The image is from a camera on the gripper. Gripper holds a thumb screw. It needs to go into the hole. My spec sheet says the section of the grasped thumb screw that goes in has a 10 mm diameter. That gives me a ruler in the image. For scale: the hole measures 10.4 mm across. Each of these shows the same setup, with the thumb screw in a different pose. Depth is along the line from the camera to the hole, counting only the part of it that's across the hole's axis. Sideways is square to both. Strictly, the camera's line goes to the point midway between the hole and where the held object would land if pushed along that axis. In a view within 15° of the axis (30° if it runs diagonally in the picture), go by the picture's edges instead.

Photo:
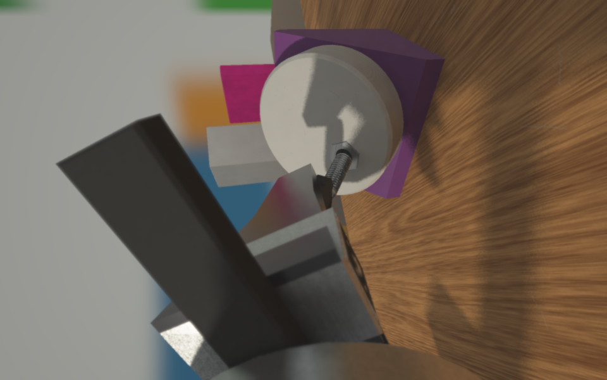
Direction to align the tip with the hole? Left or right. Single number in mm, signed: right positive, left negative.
-1.0
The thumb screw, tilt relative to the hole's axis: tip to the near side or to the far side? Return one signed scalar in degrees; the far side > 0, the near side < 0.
-5
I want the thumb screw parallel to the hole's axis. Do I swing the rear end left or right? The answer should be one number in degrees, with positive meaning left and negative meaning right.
10
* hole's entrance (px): (343, 156)

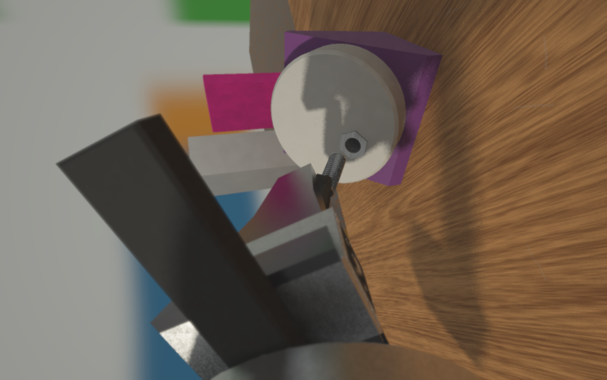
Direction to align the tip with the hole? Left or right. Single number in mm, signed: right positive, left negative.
1.9
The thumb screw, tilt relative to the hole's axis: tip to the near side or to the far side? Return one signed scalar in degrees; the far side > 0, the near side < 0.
-5
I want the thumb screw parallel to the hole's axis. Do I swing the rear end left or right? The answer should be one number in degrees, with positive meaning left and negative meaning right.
12
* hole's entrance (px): (352, 145)

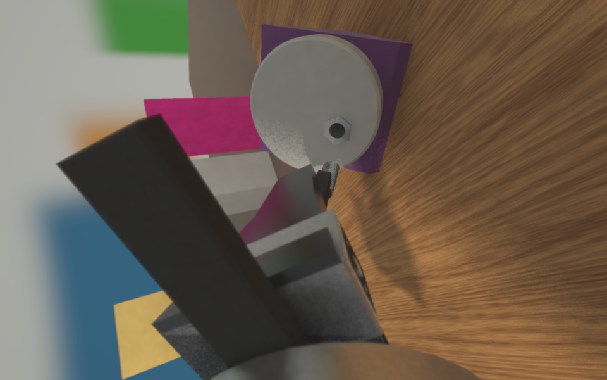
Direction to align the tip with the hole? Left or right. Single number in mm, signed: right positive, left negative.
-7.5
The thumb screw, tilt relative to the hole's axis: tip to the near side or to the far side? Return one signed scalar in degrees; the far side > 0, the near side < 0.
-3
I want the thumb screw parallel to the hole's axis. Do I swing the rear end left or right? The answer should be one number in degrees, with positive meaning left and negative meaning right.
4
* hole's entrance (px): (337, 130)

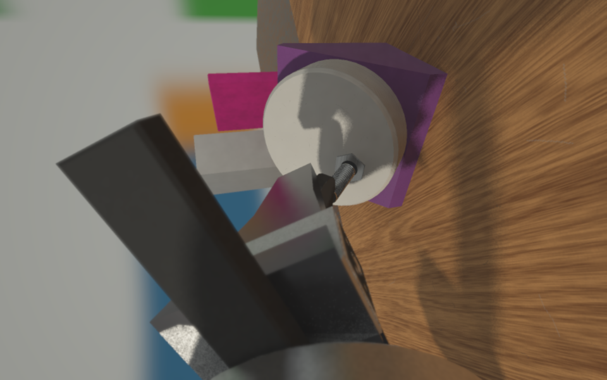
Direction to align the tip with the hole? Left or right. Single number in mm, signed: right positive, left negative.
0.0
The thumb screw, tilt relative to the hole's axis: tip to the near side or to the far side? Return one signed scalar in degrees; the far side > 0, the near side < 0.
0
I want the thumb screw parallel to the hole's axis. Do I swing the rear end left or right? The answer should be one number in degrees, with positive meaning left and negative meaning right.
0
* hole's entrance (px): (349, 168)

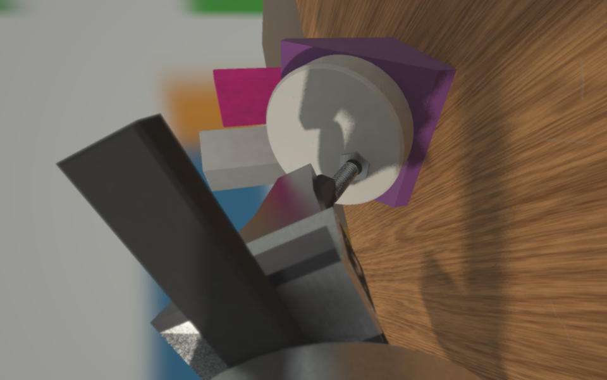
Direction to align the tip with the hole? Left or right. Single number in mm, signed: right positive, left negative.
0.5
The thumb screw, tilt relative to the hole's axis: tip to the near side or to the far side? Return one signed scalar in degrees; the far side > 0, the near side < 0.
-3
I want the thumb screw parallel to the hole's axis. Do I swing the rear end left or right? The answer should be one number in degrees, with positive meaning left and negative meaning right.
-1
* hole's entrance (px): (353, 167)
